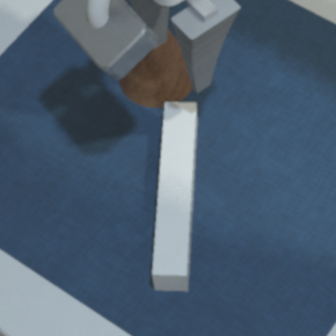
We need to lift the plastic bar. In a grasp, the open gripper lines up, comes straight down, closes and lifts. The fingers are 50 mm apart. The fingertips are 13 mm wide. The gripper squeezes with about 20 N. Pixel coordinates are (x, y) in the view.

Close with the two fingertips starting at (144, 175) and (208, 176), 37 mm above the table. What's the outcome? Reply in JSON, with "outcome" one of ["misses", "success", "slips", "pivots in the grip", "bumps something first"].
{"outcome": "misses"}
